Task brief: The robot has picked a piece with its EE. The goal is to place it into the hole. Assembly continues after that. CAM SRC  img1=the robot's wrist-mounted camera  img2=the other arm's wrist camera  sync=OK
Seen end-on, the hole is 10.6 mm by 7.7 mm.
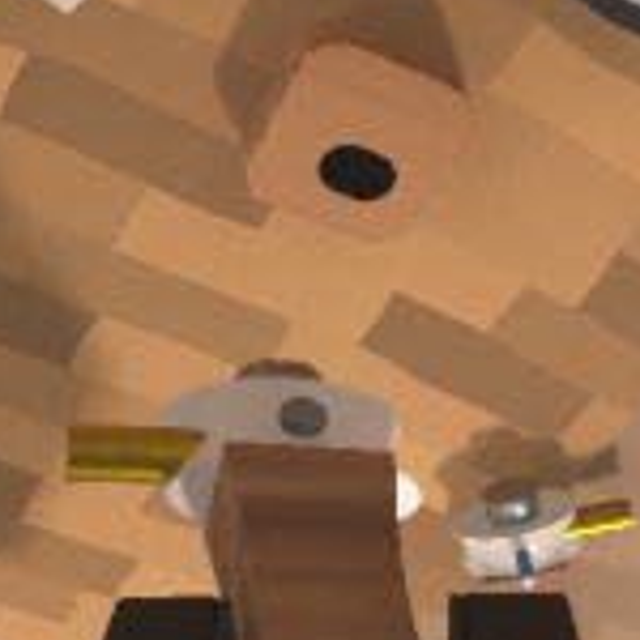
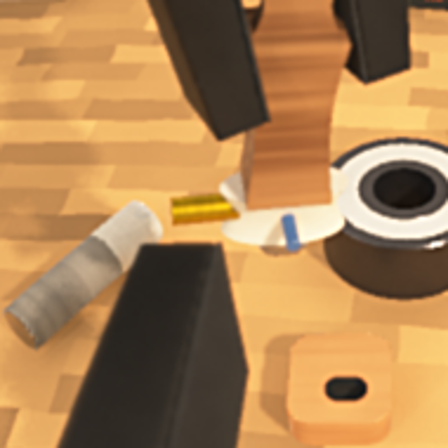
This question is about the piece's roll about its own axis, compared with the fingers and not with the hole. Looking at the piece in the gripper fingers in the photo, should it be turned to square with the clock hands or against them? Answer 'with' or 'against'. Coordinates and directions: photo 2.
against

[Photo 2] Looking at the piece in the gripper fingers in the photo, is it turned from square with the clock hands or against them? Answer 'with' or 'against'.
with

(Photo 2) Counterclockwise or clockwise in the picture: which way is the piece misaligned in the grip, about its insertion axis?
clockwise

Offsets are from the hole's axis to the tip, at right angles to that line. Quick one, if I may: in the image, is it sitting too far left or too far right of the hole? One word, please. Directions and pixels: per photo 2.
left

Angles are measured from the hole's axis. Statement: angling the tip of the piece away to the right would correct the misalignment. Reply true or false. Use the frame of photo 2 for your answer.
true

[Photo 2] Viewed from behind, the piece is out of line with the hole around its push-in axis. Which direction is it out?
Counterclockwise

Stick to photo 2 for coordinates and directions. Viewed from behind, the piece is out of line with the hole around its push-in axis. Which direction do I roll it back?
Clockwise

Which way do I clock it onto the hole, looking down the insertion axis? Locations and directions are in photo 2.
Clockwise
